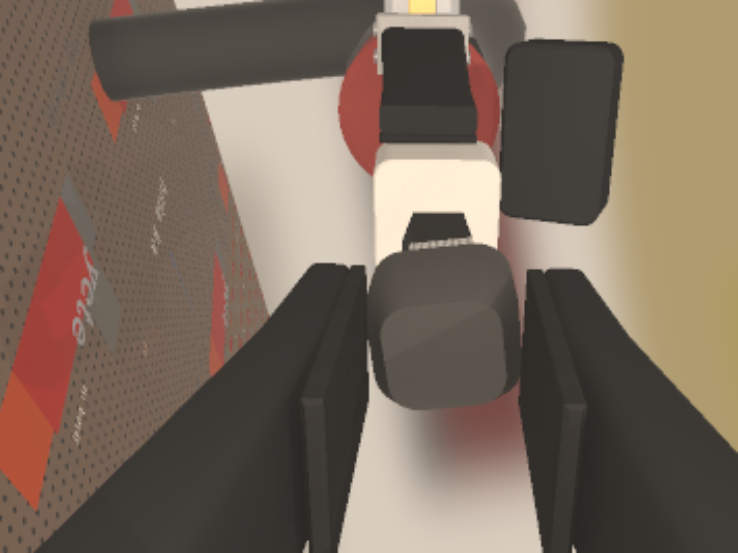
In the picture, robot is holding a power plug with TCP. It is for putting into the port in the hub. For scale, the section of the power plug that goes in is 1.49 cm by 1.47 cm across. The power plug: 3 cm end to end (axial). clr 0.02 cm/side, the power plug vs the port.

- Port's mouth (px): (437, 246)
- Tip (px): (445, 282)
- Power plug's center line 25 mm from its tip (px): (444, 342)
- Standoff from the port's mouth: 35 mm
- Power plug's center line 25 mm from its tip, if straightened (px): (453, 354)
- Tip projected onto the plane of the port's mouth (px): (439, 213)
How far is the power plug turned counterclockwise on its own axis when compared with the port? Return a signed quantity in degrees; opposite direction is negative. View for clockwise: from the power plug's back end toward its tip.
7
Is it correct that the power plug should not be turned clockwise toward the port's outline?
No
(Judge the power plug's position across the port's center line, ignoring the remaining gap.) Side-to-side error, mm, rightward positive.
1 mm
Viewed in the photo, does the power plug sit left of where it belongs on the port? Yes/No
No
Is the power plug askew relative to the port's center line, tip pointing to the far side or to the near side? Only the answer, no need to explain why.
Far side
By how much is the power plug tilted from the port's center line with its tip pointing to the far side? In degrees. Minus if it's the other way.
5
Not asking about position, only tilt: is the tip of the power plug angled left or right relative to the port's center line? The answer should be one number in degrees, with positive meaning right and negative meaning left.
2
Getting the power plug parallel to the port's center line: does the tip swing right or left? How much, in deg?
Left, 2 deg
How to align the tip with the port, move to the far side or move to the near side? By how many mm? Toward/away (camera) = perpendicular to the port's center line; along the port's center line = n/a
Far side, 7 mm
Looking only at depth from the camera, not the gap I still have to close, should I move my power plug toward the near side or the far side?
Toward the far side.
